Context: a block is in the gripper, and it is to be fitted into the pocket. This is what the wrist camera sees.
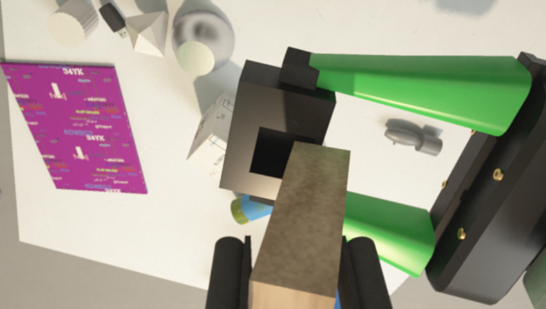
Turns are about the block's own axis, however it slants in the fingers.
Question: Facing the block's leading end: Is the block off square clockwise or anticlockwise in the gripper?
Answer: anticlockwise
